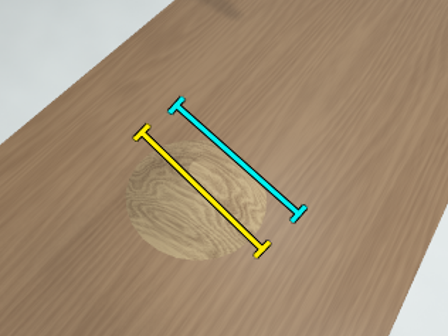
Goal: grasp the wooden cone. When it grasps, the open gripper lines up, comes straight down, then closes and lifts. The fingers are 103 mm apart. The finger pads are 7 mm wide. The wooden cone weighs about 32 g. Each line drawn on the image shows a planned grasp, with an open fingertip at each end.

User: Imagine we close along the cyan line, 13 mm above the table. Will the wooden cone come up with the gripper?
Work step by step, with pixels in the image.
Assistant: Open fingertips: (176, 105) and (298, 213)
Way in: clear.
Between the pads: nothing. They close 2 mm short of it.
Answer: No.
